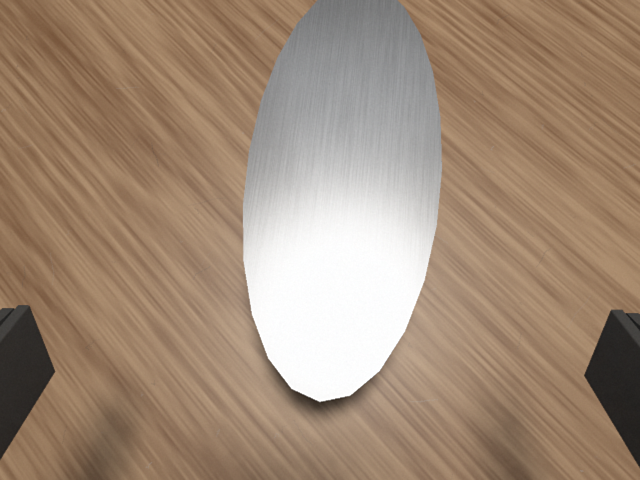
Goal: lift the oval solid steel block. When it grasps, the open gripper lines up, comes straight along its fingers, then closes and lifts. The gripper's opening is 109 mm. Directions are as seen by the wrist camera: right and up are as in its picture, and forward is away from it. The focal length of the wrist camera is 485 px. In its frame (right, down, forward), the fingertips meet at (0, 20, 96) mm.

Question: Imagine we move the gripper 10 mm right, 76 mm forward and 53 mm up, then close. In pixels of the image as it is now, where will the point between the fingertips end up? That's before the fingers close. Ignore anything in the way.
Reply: (347, 147)

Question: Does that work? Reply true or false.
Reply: true
